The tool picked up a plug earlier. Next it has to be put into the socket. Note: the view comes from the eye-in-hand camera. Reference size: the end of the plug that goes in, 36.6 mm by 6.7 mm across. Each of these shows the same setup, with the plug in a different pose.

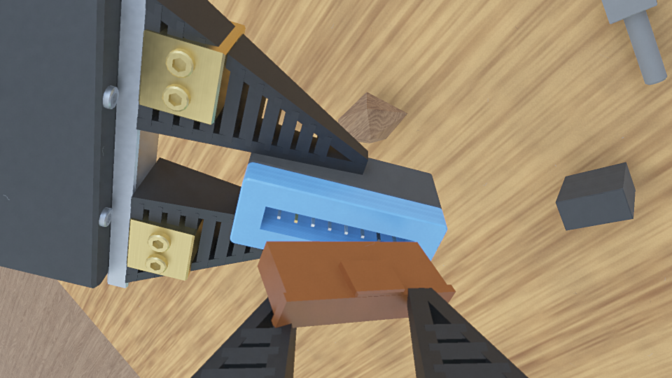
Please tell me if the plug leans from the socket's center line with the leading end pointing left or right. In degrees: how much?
left, 21.5°

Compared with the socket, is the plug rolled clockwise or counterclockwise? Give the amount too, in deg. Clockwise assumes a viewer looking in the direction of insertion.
clockwise, 4.1°

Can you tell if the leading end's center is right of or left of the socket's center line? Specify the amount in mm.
right, 1.0 mm

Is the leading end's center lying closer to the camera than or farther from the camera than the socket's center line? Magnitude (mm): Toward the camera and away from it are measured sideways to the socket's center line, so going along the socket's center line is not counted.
closer, 5.8 mm

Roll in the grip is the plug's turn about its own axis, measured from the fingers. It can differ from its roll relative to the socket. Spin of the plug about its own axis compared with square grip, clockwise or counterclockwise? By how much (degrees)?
clockwise, 24.0°

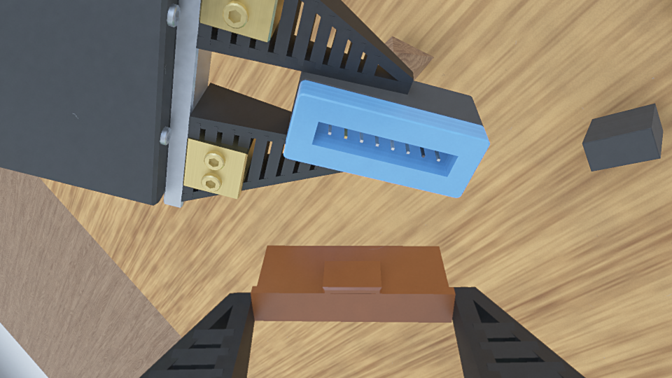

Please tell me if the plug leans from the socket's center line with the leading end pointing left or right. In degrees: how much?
left, 0.2°

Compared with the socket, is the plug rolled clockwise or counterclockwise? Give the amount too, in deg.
counterclockwise, 16.7°

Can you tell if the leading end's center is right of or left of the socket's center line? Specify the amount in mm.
left, 8.7 mm

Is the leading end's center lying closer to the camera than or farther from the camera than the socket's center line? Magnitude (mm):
farther, 6.8 mm

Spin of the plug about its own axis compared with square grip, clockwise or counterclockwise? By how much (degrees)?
clockwise, 1.0°

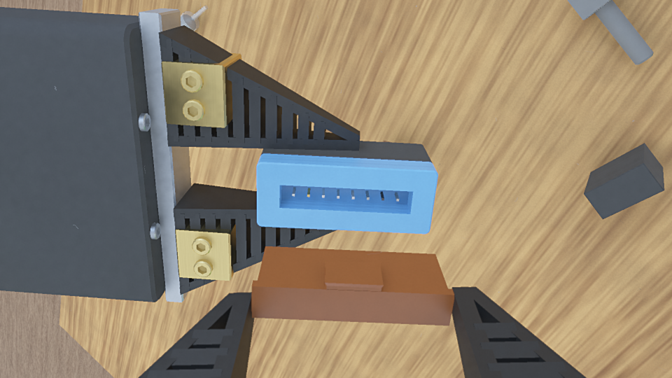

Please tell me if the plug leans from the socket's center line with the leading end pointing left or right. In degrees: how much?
0.0°

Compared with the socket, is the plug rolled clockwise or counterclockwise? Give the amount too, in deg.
0.0°

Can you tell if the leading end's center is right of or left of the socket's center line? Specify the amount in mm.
right, 0.1 mm

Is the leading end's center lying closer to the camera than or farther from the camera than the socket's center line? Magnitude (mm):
farther, 0.1 mm

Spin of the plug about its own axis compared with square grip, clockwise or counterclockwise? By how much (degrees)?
clockwise, 5.4°

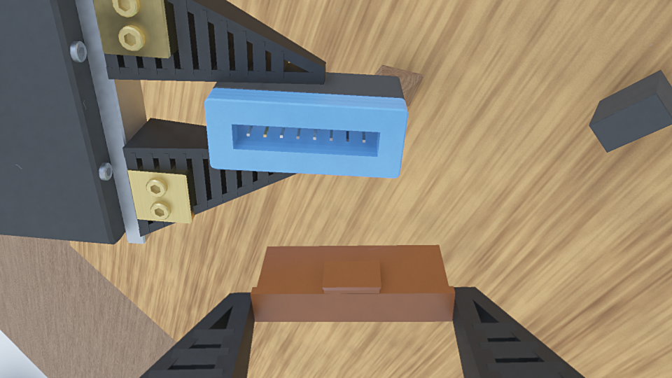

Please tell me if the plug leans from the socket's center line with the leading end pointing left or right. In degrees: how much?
right, 1.2°

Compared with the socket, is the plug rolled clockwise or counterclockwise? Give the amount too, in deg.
counterclockwise, 5.2°

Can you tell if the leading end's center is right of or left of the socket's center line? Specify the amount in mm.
right, 12.5 mm

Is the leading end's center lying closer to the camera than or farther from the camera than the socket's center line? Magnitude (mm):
farther, 12.8 mm

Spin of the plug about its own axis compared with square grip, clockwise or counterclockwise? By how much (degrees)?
clockwise, 0.1°

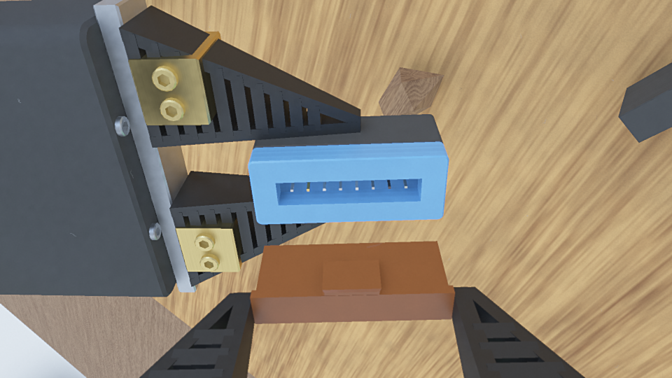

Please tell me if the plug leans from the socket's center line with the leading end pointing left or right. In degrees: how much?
0.0°

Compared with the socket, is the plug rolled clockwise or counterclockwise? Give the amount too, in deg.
0.0°

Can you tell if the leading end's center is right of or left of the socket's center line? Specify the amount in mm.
0.0 mm

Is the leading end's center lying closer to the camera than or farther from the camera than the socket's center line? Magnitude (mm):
0.0 mm

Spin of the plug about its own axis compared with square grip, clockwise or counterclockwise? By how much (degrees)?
0.0°

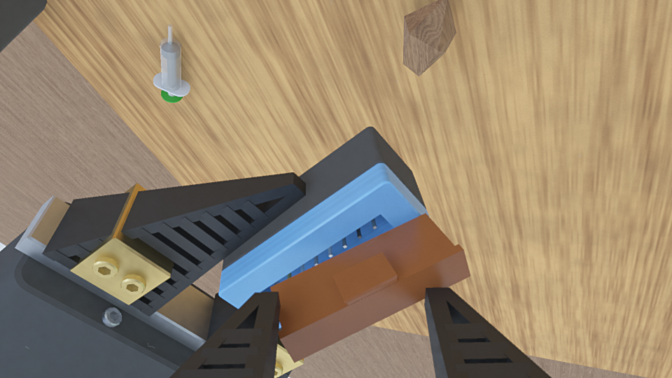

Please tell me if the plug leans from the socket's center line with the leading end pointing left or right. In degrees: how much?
left, 12.0°

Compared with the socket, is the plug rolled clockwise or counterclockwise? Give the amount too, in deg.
clockwise, 20.1°

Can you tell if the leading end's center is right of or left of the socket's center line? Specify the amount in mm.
right, 6.6 mm

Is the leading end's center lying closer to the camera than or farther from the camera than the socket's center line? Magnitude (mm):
closer, 4.8 mm

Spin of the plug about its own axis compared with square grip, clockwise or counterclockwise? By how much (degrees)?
counterclockwise, 17.4°
